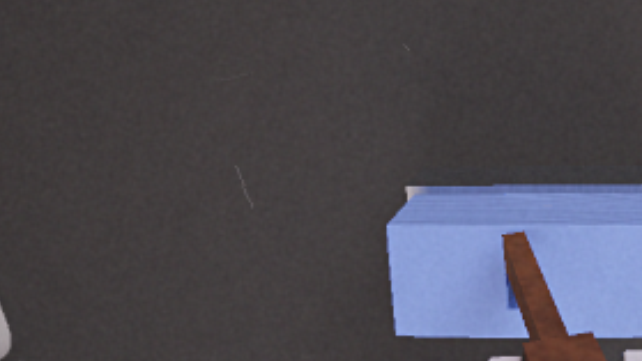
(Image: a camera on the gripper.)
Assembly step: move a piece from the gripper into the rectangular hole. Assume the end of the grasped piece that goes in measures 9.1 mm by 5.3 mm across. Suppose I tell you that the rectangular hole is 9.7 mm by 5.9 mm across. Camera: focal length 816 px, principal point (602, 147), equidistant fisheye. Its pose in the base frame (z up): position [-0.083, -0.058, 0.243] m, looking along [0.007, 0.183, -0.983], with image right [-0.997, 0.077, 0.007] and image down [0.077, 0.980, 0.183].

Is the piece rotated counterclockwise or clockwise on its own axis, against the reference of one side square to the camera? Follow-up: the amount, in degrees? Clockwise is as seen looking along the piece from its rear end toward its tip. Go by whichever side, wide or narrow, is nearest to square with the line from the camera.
14° clockwise
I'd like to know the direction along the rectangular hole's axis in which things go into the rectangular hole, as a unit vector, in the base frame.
[0.00, 0.00, -1.00]
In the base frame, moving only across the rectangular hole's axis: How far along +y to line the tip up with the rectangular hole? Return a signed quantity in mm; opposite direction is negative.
11.7
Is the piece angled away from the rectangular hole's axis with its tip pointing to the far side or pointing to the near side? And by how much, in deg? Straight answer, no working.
5° to the near side
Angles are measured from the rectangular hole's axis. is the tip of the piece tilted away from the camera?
no
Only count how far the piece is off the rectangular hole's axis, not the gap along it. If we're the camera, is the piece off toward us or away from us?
toward us
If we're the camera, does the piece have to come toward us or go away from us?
away from us
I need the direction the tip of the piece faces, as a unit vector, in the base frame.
[0.25, -0.19, -0.95]
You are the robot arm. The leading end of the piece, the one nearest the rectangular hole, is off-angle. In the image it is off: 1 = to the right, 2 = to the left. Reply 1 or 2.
2
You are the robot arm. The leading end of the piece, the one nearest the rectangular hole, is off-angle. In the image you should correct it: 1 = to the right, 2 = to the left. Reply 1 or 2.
1
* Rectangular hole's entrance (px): (518, 291)
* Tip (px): (514, 249)
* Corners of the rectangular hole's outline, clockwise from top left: (506, 272), (530, 272), (531, 310), (507, 310)
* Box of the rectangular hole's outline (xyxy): [506, 272, 531, 310]
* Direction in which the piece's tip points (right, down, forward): [-0.27, -0.34, 0.90]
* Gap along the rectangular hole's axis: 3.2 mm
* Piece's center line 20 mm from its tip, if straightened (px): (505, 278)
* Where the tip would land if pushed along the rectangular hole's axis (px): (515, 245)
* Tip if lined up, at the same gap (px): (517, 296)
